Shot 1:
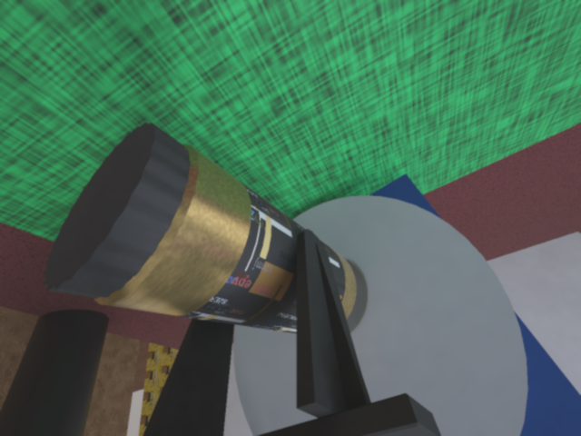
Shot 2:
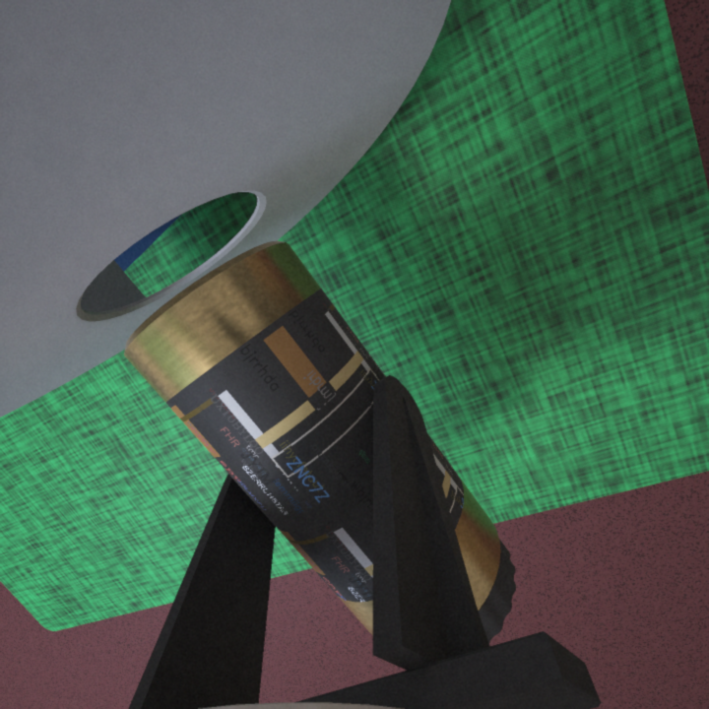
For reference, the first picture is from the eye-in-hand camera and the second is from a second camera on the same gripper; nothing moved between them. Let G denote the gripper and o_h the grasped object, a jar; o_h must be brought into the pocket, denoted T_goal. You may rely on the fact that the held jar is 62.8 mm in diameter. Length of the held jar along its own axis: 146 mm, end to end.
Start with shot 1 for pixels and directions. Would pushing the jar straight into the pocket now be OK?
Yes. It's lined up and straight, so slide it straight in.
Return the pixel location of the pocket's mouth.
(325, 293)
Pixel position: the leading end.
(316, 289)
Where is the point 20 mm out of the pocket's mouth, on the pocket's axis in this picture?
(312, 288)
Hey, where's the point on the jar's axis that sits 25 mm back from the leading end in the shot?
(298, 282)
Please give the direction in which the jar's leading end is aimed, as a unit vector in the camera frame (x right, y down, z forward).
[0.56, 0.41, 0.71]
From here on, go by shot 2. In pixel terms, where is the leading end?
(208, 294)
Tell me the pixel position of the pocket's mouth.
(181, 258)
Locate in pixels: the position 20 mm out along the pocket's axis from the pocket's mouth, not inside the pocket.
(221, 308)
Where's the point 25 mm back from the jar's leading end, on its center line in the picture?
(256, 354)
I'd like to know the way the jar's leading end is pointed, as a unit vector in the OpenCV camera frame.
[-0.58, -0.79, -0.19]
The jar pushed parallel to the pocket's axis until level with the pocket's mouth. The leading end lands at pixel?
(180, 259)
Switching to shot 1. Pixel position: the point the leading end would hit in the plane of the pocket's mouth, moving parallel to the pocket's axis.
(325, 293)
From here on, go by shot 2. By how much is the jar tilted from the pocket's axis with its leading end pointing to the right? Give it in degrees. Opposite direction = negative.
0.1
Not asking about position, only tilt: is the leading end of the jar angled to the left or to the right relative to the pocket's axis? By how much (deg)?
0.1° right
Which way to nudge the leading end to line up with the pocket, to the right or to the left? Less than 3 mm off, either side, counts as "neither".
neither
